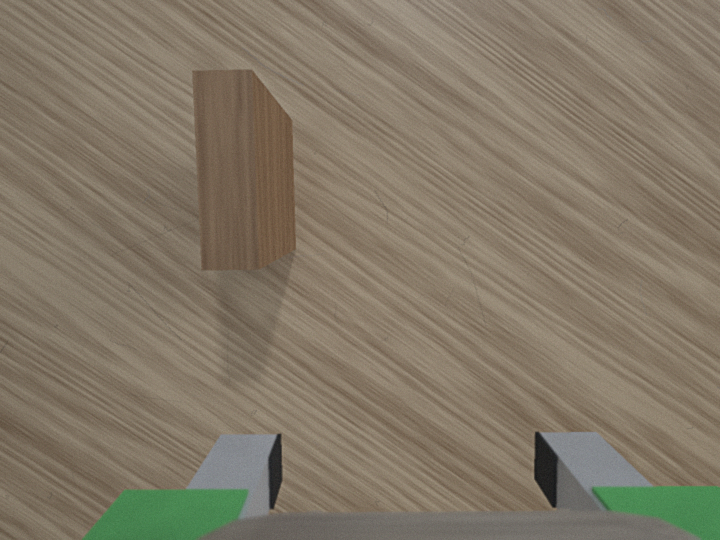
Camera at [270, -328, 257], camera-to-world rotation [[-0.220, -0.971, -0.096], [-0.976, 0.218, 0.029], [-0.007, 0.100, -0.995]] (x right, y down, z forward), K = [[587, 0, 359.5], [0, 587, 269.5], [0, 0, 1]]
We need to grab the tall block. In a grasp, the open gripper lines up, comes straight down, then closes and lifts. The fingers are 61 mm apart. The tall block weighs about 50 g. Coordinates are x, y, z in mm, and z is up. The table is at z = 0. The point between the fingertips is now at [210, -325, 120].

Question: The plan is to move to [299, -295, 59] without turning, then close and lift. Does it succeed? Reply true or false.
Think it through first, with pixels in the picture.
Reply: Open fingertips: [156, 150] and [340, 148]
Their height above the table: 59 mm
Way in: clear.
The fingers overlap it by 32 mm from their tips.
Width at the pads: 16 mm
Once gripped, the pads press on it head-on.
Weight: about 50 g
Center of mass: [256, 180], 9 mm horizontally from the middle of where it's gripped
The pads can hold that.
Answer: true
